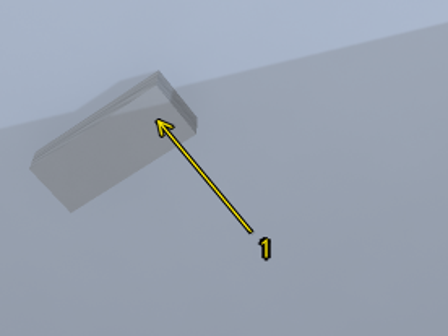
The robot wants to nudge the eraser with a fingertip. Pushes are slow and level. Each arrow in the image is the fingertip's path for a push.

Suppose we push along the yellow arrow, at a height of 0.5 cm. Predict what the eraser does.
It slides, and turns counterclockwise by about 25° (seen from above).
